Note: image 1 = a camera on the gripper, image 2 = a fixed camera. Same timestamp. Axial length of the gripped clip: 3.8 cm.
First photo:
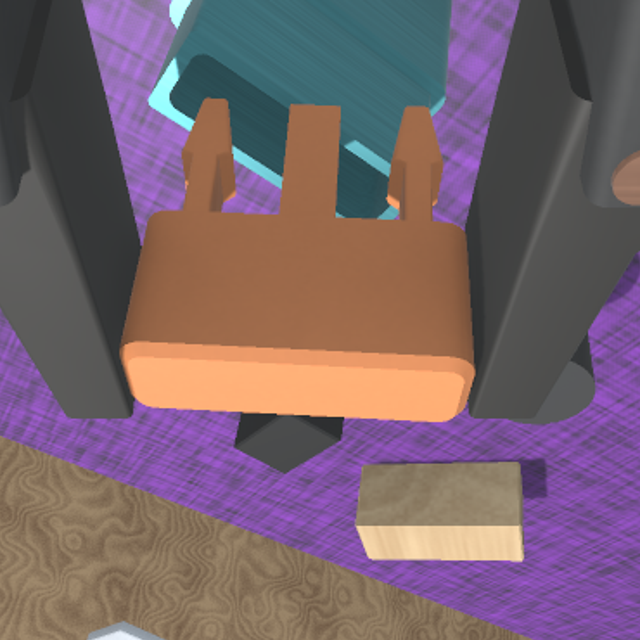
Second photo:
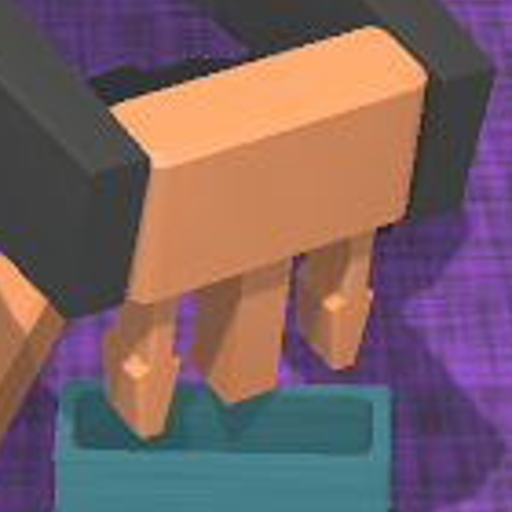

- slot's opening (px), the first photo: x=288, y=146
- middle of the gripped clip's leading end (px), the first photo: x=315, y=128
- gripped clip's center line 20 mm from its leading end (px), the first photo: x=305, y=251
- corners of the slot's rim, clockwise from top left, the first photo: x=198, y=47, x=407, y=189, x=364, y=230, x=163, y=101
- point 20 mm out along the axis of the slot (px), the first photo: x=262, y=259
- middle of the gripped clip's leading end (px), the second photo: x=231, y=378
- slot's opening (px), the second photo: x=223, y=422
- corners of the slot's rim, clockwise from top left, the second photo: x=75, y=390, x=373, y=396, x=373, y=455, x=70, y=449
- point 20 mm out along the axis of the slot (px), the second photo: x=223, y=273
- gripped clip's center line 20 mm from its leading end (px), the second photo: x=250, y=230
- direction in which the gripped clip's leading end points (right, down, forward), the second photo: [-0.11, 0.77, 0.63]
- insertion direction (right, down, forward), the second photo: [-0.02, 0.77, 0.64]
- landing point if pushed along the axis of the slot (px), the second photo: x=231, y=388
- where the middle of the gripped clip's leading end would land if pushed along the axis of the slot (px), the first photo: x=316, y=121
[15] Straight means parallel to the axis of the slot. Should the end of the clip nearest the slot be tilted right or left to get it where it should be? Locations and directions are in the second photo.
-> right
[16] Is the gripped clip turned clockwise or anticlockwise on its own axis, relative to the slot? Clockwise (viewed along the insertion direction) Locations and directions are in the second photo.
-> anticlockwise
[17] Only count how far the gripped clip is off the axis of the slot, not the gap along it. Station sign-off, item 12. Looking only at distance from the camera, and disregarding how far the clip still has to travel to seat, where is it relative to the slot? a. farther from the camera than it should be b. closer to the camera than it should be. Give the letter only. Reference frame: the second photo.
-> a
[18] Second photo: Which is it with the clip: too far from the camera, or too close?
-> Too far from the camera, 5.2 mm.
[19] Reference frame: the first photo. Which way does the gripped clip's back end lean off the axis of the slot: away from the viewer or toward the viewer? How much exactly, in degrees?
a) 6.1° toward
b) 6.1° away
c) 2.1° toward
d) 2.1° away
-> d
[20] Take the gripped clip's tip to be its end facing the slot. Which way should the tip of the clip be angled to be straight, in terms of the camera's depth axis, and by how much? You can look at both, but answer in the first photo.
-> Away from the camera, 2.1°
